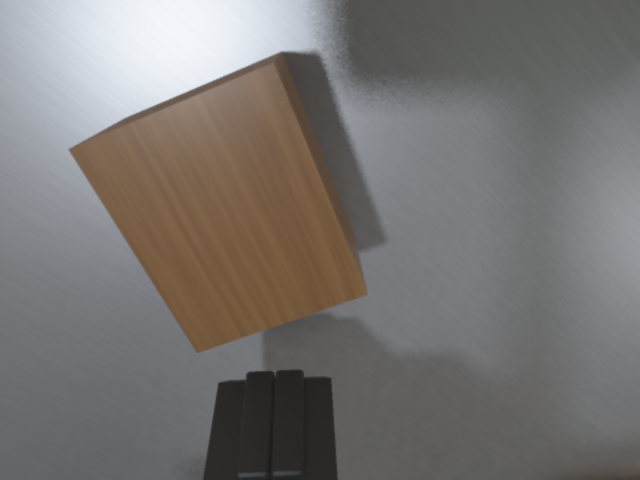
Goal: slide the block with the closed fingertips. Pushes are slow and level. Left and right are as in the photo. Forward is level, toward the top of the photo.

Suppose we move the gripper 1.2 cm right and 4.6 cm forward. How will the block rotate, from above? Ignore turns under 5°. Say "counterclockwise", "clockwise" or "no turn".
counterclockwise

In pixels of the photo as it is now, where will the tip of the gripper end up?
(327, 224)

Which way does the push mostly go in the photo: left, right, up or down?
up

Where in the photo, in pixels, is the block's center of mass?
(239, 201)

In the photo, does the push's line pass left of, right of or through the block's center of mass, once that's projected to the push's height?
Right of it
